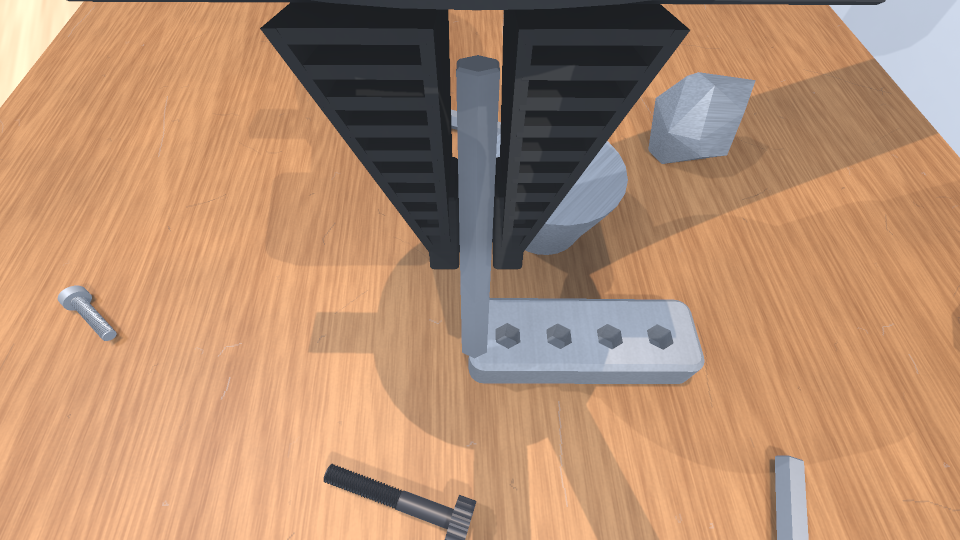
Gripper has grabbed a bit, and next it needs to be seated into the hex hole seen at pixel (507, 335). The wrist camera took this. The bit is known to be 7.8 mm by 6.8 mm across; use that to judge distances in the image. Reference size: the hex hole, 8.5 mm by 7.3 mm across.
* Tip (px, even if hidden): (474, 347)
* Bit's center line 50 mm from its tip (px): (476, 199)
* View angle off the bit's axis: 35°
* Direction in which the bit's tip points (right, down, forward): [-0.02, 0.70, 0.71]
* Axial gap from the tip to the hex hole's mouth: 8 mm
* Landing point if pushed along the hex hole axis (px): (473, 358)
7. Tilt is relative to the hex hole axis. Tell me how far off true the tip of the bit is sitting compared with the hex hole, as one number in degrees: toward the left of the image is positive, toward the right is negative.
-3°
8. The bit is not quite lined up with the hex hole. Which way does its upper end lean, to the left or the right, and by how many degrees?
To the left, 3°
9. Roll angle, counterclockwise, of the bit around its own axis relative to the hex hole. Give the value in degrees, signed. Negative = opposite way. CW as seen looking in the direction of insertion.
0
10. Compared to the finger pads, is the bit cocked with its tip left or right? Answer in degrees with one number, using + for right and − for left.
-1
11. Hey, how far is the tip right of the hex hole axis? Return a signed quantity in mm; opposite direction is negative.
-9
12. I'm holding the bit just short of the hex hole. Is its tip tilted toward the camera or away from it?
Toward the camera.
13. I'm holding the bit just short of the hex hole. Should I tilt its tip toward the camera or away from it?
Away from the camera.
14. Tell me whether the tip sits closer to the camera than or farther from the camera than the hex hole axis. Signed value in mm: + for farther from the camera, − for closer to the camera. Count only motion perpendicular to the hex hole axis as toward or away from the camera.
-9
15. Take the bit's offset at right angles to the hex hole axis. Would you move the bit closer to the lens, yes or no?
No
